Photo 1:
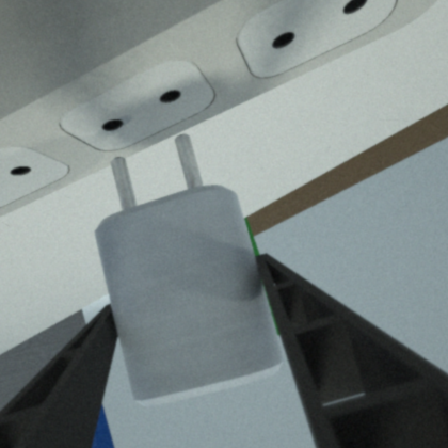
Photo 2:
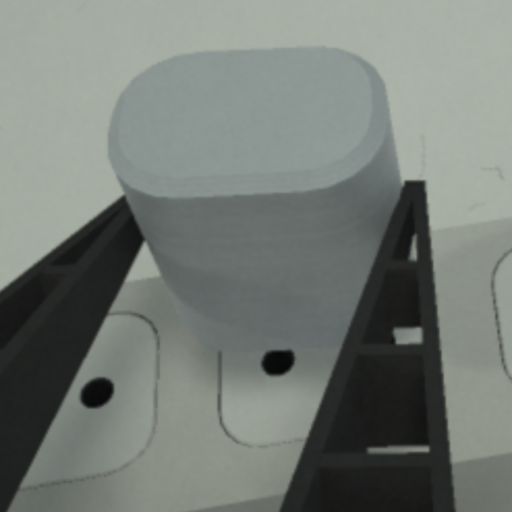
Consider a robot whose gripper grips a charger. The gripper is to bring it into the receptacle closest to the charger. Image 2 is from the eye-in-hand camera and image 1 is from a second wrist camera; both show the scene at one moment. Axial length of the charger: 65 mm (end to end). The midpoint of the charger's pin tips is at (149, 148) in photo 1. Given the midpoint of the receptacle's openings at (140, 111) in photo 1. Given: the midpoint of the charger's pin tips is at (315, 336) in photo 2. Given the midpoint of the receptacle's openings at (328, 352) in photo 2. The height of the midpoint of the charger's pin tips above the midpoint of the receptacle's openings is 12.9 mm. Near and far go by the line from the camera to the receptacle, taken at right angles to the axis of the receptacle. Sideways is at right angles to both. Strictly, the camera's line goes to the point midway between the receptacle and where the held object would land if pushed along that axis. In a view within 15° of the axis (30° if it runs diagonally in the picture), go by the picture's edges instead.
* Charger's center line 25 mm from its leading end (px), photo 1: (171, 235)
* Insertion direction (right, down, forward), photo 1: [-0.31, -0.93, 0.18]
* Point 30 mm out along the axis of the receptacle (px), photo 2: (293, 272)
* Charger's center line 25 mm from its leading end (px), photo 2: (292, 262)
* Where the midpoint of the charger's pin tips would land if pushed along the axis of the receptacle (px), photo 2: (329, 368)
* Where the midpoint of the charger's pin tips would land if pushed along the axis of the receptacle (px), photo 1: (135, 106)
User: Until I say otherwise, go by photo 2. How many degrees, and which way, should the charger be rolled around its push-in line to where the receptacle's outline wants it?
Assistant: 5.3° counterclockwise.
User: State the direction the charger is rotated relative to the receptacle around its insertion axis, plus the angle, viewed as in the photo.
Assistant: clockwise, 5.3°
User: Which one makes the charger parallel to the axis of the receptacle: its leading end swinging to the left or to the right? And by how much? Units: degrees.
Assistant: 3.8° right
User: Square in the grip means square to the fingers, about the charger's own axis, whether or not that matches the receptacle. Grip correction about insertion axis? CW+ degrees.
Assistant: +4.4°
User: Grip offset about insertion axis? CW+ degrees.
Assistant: -4.4°
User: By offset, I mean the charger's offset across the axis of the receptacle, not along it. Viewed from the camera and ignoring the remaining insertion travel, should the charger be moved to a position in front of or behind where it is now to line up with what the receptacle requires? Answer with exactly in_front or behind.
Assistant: behind
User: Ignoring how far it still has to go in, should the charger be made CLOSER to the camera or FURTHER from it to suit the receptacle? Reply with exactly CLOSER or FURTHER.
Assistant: FURTHER
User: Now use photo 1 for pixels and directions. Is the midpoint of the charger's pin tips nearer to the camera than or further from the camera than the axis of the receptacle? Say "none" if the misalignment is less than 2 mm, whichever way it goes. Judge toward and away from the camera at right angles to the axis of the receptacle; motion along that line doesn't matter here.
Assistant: Nearer
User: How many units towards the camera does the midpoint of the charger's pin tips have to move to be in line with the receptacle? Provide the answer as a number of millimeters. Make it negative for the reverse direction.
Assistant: -3.2
